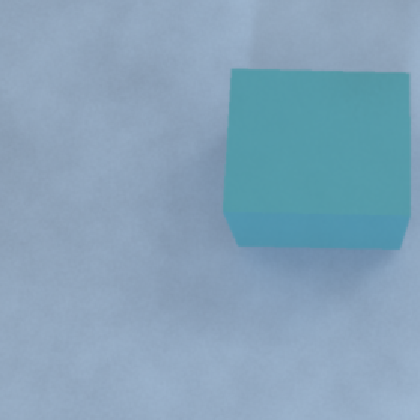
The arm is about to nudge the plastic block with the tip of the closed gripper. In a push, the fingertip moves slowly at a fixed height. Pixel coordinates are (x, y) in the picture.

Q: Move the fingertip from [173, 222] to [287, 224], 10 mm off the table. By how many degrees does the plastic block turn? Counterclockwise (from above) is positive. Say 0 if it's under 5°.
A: 29
